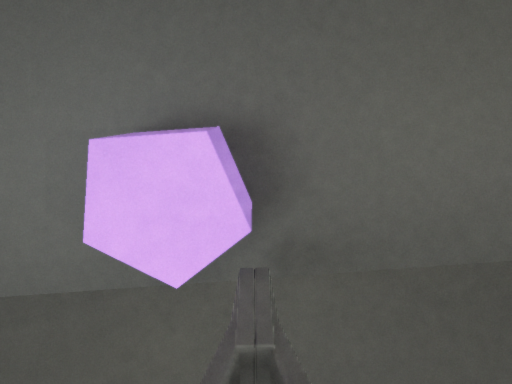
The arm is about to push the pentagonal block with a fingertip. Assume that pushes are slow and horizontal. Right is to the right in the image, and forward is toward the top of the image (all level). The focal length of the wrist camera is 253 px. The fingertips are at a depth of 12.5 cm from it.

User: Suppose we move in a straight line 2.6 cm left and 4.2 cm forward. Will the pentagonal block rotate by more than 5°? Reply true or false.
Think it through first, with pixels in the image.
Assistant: The push goes from (254, 285) to (195, 206).
In the image, it goes mostly up.
The center of mass is at (175, 197). Projected to the push's height, it's at (171, 201).
The push's line passes right of the center of mass.
Pushing up, right of the center of mass, turns it counterclockwise.
Answer: true

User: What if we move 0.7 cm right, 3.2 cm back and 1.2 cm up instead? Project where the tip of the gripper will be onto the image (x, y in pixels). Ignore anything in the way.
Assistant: (269, 357)

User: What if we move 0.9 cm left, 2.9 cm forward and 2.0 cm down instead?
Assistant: (237, 215)
